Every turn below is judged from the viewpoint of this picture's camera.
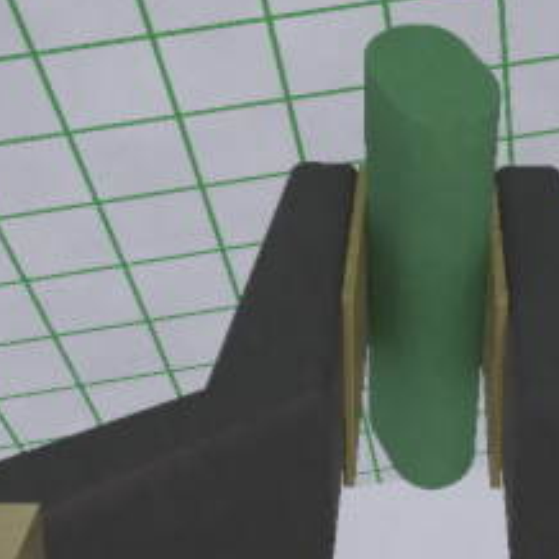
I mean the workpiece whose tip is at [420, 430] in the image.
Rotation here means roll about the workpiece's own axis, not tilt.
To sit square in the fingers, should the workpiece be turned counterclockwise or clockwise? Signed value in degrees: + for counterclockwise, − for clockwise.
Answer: -30
